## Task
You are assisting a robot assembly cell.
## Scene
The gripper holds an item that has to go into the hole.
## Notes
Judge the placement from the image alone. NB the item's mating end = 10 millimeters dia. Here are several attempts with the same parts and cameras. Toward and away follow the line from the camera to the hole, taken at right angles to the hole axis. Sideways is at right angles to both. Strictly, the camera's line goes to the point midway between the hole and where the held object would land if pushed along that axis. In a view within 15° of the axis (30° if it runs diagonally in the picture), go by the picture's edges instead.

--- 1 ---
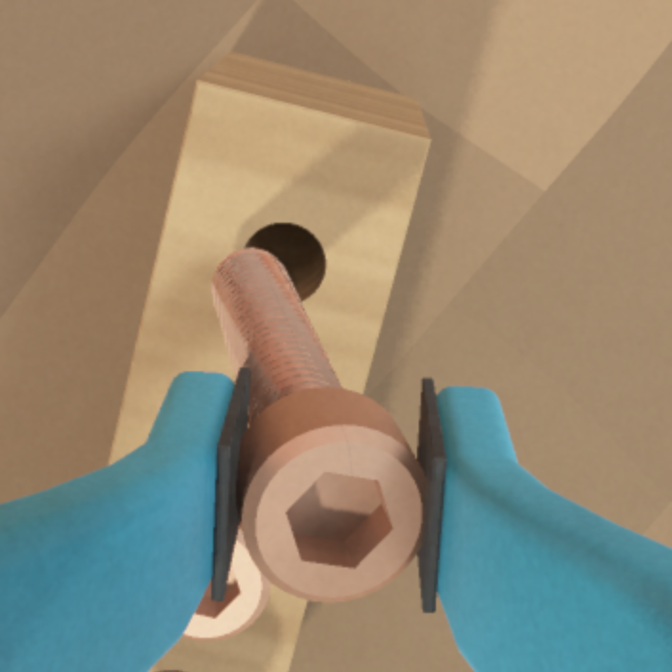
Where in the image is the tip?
[249, 284]

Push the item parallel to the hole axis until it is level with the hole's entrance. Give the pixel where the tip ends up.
[253, 272]

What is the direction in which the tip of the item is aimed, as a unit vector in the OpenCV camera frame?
[-0.18, -0.23, 0.96]

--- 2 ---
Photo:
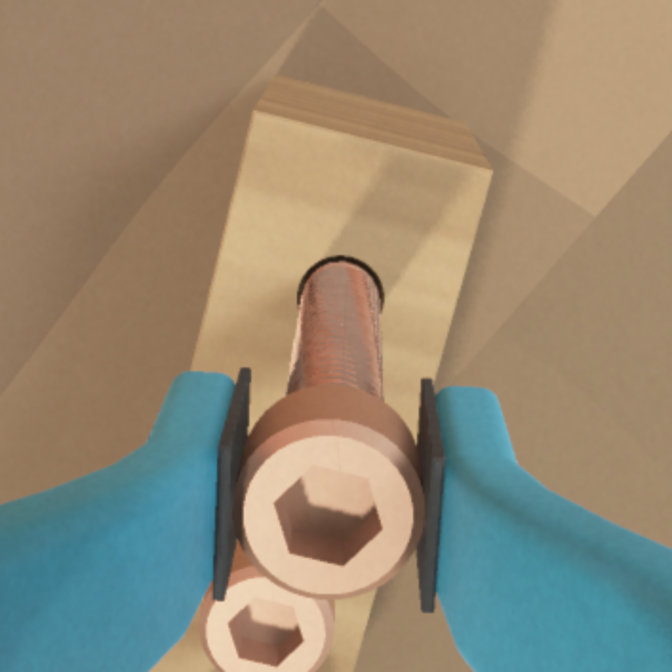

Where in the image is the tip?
[340, 298]

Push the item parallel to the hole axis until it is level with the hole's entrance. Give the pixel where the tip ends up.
[340, 298]

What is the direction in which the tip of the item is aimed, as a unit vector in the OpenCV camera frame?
[0.01, -0.20, 0.98]

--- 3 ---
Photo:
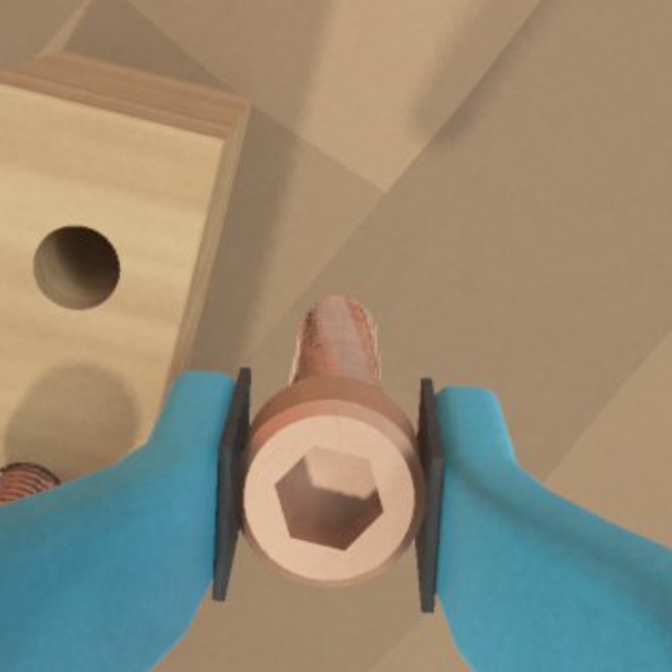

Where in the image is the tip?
[338, 332]

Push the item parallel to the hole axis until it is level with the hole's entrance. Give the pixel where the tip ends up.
[338, 330]

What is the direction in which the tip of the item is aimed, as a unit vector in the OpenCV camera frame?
[0.00, -0.11, 0.99]

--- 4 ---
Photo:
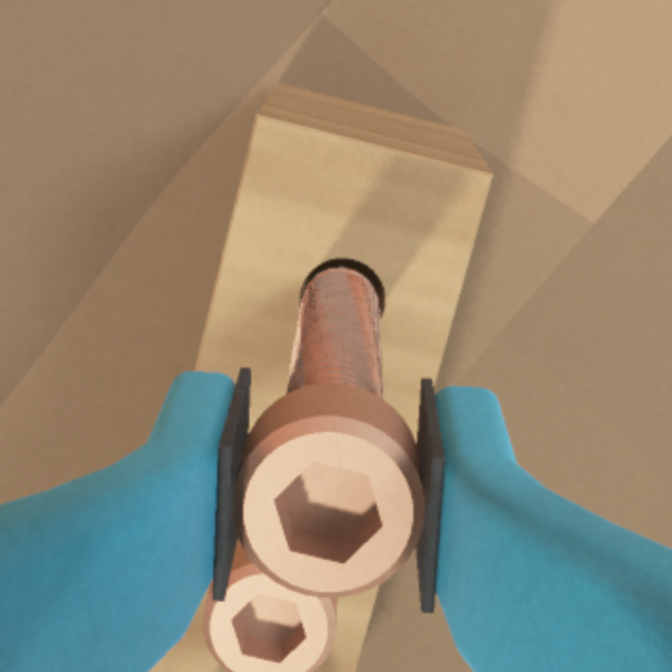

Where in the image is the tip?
[340, 304]

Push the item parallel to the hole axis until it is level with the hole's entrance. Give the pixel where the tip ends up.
[340, 299]

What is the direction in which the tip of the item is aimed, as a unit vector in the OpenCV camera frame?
[0.01, -0.18, 0.98]

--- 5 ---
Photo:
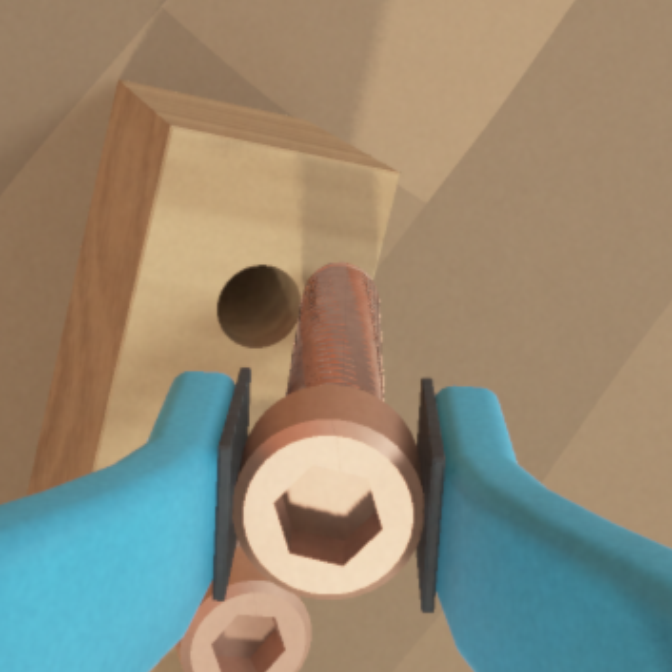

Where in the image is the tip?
[340, 298]

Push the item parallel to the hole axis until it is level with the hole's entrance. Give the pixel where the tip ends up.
[330, 289]

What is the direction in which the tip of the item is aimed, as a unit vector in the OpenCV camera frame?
[0.01, -0.20, 0.98]

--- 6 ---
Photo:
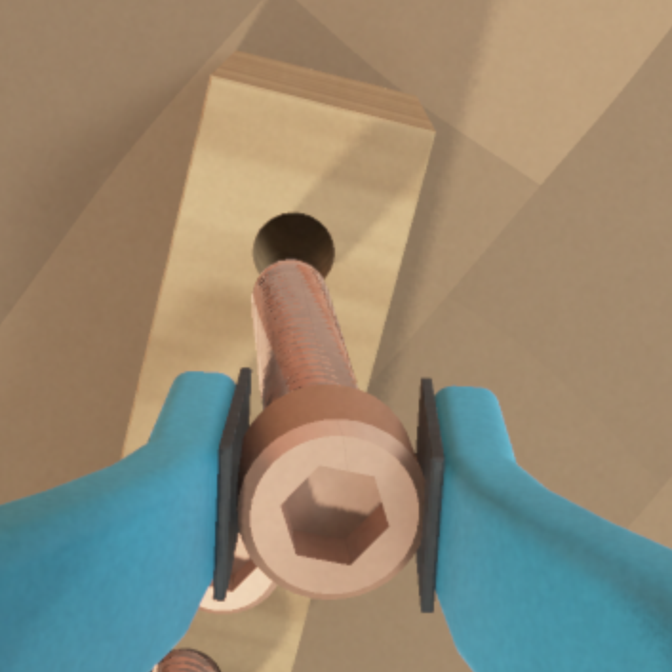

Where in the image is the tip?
[289, 296]

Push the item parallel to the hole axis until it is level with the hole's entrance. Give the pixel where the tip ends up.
[292, 273]

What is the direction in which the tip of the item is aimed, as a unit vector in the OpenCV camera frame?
[-0.10, -0.20, 0.97]
